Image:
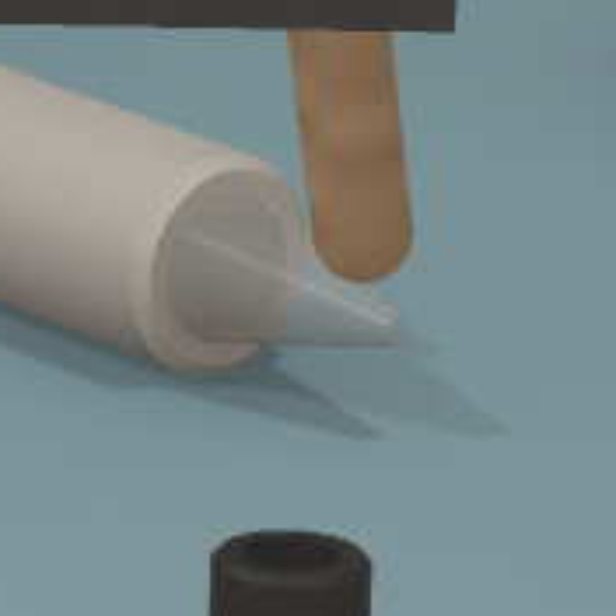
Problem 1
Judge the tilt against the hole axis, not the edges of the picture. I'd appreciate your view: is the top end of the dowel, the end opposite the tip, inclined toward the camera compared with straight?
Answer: Yes

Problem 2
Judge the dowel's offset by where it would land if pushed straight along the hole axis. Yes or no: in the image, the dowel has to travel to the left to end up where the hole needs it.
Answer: Yes

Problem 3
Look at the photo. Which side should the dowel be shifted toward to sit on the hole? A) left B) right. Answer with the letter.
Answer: A

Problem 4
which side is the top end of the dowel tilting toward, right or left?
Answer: left
